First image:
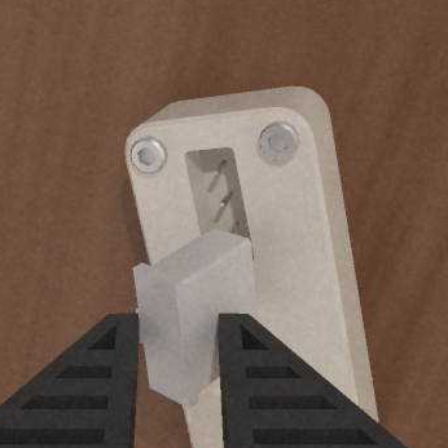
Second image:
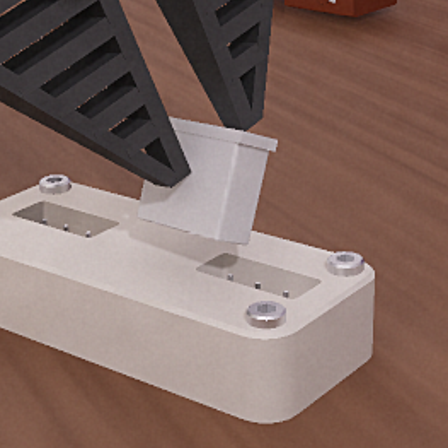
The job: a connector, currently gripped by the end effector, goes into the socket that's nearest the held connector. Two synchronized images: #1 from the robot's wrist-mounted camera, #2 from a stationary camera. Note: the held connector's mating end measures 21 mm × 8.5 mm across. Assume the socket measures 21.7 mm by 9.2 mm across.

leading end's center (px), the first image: (236, 287)
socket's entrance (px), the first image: (219, 207)
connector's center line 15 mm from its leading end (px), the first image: (177, 328)
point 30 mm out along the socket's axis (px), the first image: (158, 284)
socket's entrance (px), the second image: (257, 275)
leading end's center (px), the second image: (191, 231)
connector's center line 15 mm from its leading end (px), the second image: (209, 147)
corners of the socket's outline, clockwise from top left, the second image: (192, 269), (224, 252), (324, 280), (294, 300)
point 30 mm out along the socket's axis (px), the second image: (255, 106)
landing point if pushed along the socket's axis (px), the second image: (192, 263)
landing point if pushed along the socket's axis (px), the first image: (246, 271)
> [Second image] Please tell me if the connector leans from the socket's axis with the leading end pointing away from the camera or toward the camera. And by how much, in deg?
toward, 20°
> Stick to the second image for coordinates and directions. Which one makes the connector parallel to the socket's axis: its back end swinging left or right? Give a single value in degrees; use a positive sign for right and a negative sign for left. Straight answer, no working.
-14
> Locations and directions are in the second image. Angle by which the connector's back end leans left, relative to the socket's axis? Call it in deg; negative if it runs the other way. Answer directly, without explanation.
-14
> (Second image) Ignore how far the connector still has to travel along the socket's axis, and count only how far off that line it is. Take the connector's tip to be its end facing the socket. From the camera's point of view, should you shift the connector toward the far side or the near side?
The near side
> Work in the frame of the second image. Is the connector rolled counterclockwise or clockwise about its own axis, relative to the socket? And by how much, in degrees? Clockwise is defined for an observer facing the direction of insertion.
clockwise, 8°
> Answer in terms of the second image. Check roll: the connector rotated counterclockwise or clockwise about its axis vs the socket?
clockwise
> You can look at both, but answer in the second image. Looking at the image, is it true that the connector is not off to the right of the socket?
Yes
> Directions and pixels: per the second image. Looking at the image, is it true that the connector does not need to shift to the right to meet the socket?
No
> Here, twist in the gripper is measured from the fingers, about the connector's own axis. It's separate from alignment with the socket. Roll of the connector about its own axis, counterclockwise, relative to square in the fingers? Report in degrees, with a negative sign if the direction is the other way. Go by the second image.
8
